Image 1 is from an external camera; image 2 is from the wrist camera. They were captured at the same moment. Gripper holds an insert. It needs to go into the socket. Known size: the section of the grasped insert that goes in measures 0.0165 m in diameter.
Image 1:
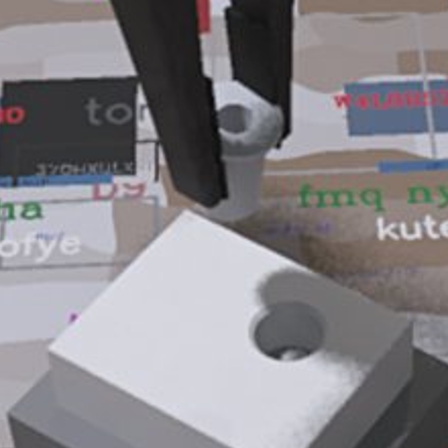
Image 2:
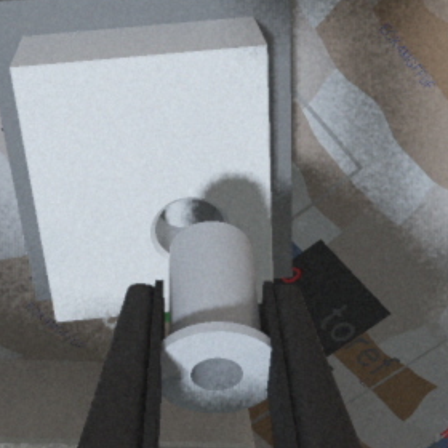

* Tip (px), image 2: (210, 252)
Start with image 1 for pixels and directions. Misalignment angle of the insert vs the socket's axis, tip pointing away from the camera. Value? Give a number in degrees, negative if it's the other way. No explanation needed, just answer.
9
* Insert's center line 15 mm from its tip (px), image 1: (231, 156)
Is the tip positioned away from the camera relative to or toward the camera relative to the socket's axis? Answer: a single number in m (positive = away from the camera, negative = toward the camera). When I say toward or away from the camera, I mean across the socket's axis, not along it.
0.0136
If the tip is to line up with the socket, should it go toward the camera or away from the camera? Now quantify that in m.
0.0136 m toward
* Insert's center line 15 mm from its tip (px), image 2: (213, 309)
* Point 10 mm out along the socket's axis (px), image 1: (287, 305)
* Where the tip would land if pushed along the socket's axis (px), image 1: (234, 294)
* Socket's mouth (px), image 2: (190, 232)
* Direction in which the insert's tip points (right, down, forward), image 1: [-0.13, 0.53, 0.84]
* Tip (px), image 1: (227, 193)
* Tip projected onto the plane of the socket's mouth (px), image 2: (196, 165)
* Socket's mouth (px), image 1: (288, 331)
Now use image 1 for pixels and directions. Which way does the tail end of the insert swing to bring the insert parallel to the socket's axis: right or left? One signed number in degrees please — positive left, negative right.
6
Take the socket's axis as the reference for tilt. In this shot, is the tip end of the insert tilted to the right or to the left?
It's tilted to the left.
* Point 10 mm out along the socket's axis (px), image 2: (193, 254)
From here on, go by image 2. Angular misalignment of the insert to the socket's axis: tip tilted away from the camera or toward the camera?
Toward
